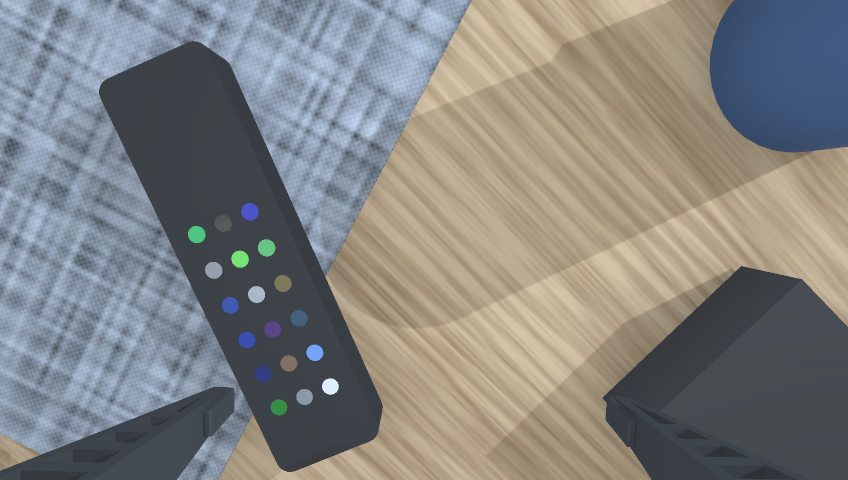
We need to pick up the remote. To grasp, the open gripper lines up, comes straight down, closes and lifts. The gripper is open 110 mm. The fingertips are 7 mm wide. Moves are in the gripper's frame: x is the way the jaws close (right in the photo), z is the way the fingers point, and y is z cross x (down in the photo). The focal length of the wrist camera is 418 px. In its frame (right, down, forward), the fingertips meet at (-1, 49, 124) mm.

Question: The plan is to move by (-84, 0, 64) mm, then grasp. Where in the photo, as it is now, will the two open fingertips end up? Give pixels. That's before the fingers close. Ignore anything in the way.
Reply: (111, 325) and (356, 331)

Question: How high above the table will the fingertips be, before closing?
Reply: 6 mm

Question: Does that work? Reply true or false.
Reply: true

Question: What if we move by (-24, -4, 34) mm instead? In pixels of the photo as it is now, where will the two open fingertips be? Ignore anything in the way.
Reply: (213, 343) and (505, 350)
